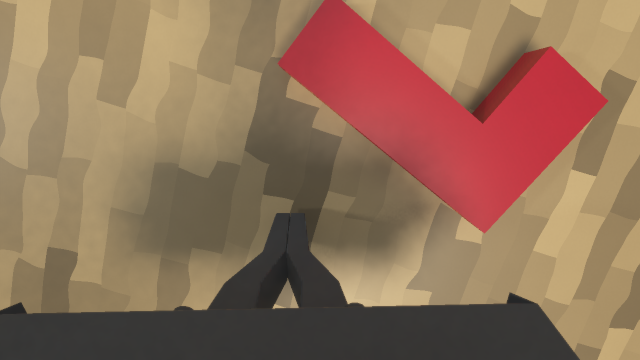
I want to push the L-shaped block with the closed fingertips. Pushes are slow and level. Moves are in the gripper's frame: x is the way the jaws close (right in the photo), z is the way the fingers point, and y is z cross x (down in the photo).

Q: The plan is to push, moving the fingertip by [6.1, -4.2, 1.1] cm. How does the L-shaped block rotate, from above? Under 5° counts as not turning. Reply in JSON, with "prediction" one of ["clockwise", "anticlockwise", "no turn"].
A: {"prediction": "no turn"}

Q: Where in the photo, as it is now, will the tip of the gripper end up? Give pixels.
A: [460, 105]
